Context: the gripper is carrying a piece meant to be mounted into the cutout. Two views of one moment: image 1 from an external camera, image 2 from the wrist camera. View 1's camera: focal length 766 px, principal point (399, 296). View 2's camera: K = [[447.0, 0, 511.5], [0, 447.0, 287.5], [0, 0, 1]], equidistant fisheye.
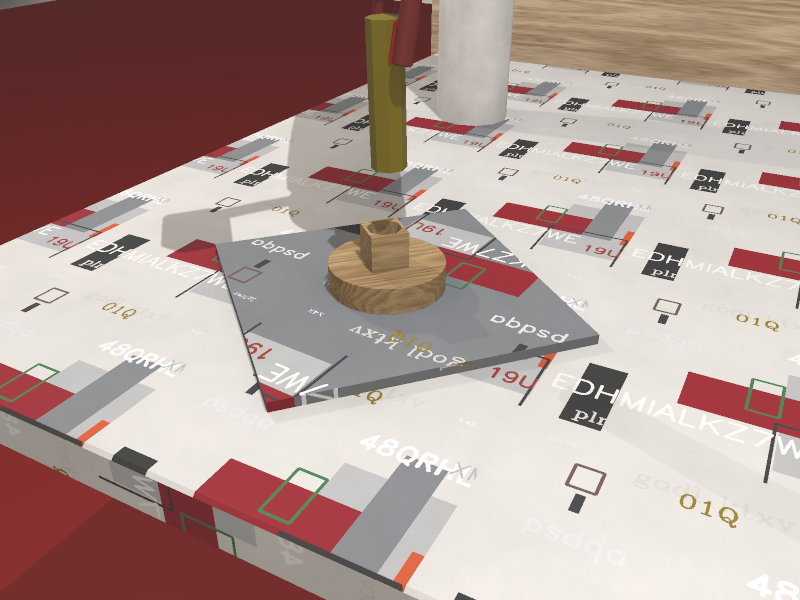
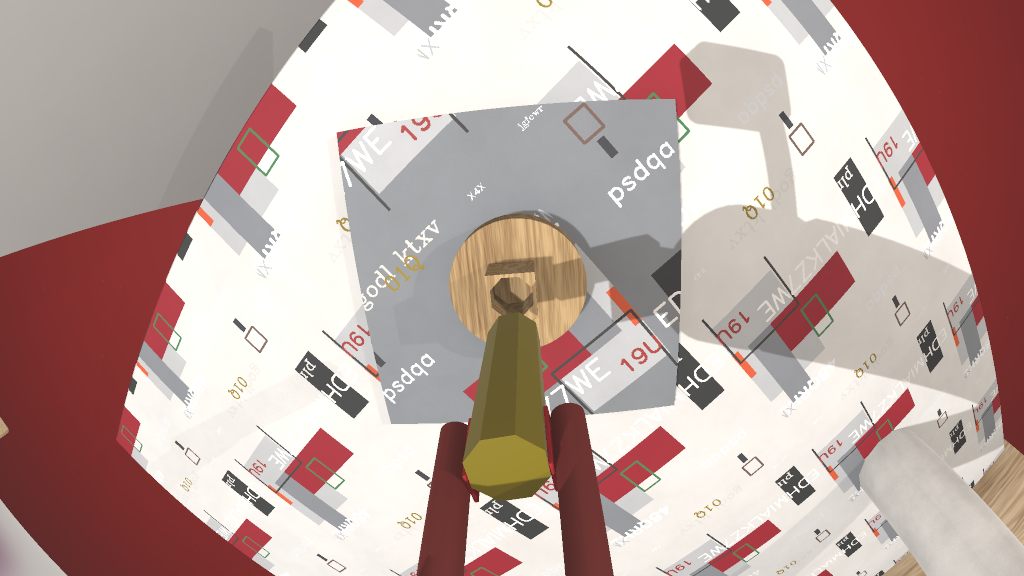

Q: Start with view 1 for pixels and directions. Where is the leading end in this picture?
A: (389, 167)
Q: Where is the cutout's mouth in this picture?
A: (384, 227)
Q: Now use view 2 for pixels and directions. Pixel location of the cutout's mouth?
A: (511, 297)
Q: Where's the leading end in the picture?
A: (514, 336)
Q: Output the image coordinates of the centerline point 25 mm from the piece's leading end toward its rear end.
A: (512, 363)
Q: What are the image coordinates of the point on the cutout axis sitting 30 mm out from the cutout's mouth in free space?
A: (509, 320)
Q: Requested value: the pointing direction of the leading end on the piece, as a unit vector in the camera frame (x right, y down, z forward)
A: [0.02, -0.28, 0.96]
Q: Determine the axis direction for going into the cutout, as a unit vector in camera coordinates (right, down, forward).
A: [0.03, -0.30, 0.95]
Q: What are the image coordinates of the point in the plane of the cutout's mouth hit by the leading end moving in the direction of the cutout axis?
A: (516, 305)
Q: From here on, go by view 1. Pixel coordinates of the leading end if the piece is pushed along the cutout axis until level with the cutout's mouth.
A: (389, 225)
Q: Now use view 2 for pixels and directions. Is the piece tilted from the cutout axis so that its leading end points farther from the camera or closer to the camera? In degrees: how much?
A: 1° farther
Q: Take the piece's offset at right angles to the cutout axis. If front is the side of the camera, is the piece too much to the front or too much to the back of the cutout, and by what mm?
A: Too much to the back, 4 mm.
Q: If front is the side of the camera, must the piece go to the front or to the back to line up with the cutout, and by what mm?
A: To the front, 4 mm.
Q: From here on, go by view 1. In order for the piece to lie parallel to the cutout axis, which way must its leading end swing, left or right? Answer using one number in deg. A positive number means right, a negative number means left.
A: -1
